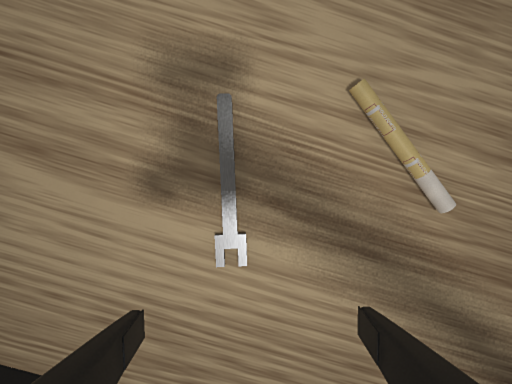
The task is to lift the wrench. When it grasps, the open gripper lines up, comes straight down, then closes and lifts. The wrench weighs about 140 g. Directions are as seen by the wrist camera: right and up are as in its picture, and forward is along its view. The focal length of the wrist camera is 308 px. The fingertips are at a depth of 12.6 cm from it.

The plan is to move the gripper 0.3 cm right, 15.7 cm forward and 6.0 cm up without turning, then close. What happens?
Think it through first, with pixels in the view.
Open fingertips: (209, 184) and (304, 183)
Their height above the table: 0.3 cm
Way in: clear.
The fingers overlap it by 0.5 cm from their tips.
Width at the pads: 1.4 cm
Once gripped, the pads press on it head-on.
Weight: about 140 g
Center of mass: (228, 189), 0.5 cm horizontally from the middle of where it's gripped
The pads can hold that.
Answer: It's held firmly, and lifts cleanly.
